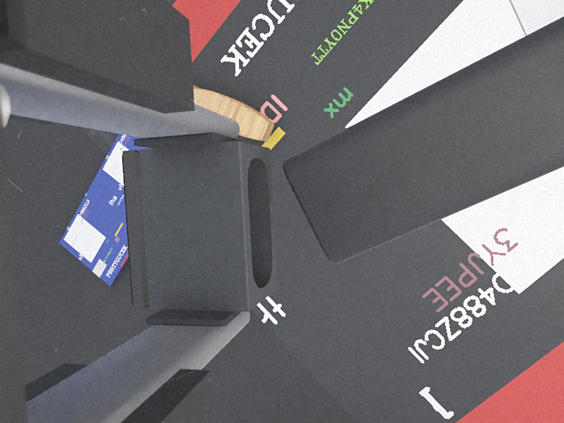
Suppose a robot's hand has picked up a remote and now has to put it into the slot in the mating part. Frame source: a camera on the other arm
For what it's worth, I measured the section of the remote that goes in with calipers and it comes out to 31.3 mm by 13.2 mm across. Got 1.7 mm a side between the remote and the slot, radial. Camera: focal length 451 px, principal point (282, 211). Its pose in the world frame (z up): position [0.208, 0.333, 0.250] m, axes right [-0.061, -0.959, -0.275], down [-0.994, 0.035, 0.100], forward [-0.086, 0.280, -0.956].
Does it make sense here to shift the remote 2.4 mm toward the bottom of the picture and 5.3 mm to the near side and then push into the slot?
Not yet. Tilt the remote's rear end 23 deg toward the bottom of the picture, pivoting on its tip. Roll it 8 deg clockwise, as seen from its rear end. Then make that move, and guide it straight in.

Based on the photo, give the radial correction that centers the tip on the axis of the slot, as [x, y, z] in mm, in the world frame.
[-1.8, 0.1, 5.5]

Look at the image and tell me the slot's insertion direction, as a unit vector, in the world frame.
[0.00, 1.00, -0.01]

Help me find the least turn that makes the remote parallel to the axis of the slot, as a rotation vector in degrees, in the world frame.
[-2, 0, -23]

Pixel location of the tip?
(309, 212)

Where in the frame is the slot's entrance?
(260, 222)

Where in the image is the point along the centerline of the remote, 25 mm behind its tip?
(395, 172)

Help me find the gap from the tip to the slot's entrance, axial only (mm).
12.1

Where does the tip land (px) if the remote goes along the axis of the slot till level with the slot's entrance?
(267, 214)
